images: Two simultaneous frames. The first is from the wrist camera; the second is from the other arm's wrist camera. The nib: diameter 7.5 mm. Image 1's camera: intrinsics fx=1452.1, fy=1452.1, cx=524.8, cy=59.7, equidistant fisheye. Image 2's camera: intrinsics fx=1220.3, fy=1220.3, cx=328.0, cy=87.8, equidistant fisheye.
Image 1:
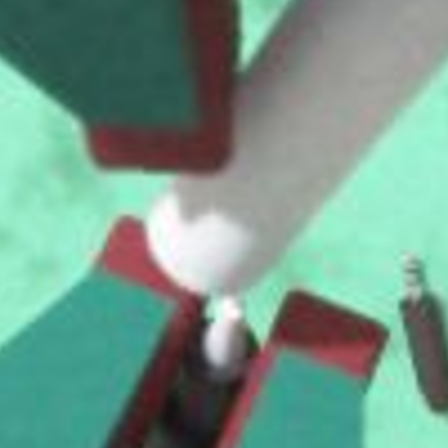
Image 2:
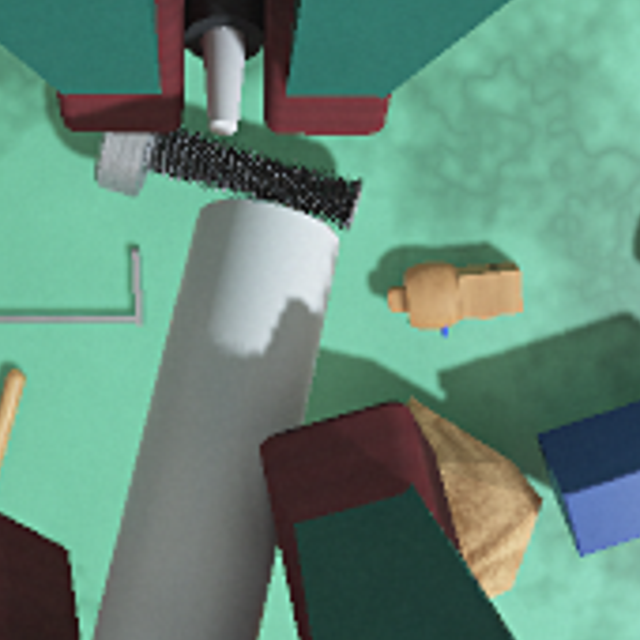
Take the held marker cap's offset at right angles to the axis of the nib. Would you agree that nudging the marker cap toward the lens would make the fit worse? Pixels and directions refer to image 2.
No
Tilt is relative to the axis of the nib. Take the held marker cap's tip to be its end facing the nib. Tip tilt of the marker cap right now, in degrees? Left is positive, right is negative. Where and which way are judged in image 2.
-13°
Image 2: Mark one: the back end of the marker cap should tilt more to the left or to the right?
right
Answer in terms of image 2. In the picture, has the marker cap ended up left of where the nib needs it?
No
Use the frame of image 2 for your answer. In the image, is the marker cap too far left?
No
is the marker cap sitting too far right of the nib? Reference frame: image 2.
yes
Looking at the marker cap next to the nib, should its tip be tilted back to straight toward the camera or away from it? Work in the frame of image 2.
Its tip should be tilted back away from the camera.
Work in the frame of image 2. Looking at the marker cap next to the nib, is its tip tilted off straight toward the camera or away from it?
Its tip is tilted off toward the camera.
